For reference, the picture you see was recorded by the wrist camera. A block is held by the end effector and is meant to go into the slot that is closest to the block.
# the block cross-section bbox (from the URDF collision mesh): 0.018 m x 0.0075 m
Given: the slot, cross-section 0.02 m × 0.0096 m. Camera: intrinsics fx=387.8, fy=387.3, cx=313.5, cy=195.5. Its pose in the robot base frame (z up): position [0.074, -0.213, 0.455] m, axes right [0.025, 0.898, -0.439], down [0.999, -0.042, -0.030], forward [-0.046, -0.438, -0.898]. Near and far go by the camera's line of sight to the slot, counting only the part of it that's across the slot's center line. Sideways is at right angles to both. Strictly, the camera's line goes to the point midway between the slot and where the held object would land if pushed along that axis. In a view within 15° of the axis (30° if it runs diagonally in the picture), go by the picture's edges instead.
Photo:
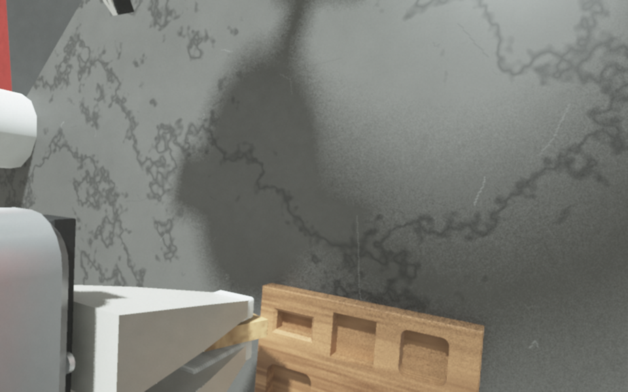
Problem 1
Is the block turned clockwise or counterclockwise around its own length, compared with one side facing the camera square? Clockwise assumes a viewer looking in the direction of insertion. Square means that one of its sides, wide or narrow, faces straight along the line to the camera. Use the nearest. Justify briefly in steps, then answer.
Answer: Across its tip, its midline runs from (255, 328) to (256, 315)
Square to the camera, that would run from (257, 329) to (255, 315)
So it's rolled about 22° clockwise
Answer: Clockwise

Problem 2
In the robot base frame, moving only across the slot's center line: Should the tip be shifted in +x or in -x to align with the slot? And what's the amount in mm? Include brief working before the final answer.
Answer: Move down in the image ≈ 8.5 mm, along [0.89, 0.46, 0.00]
Move away from the camera ≈ -3.4 mm, along [0.46, -0.89, 0.00]
x: 8.5 × 0.89 + -3.4 × 0.46 = 6.0 mm
Answer: 6.0 mm +x

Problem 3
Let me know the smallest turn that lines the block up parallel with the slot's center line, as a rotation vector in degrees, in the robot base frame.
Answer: [-17, 4, 0]

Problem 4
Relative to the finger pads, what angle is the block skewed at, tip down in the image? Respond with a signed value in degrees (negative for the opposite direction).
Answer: +4

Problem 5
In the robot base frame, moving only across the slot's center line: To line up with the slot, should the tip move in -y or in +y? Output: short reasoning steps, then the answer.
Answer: Move down in the image ≈ 8.5 mm, along [0.89, 0.46, 0.00]
Move away from the camera ≈ -3.4 mm, along [0.46, -0.89, 0.00]
y: 8.5 × 0.46 + -3.4 × -0.89 = 6.9 mm
Answer: +y

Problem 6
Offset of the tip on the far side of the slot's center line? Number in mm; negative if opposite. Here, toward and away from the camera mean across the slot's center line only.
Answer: +3.4

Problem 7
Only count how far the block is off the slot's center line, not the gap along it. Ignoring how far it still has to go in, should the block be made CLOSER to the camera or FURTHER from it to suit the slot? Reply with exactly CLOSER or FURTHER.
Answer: CLOSER

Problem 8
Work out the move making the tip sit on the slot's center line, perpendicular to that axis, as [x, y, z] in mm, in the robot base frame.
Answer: [6.0, 6.9, 0.0]

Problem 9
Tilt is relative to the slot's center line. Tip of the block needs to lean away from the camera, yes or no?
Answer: Yes

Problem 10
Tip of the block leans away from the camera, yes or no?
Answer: No
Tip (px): (256, 322)
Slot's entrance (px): (292, 324)
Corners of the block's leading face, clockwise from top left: (245, 311), (268, 320), (267, 333), (244, 324)
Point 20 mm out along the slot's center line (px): (270, 336)
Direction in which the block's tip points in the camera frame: [0.68, 0.08, 0.73]
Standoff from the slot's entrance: 21.3 mm
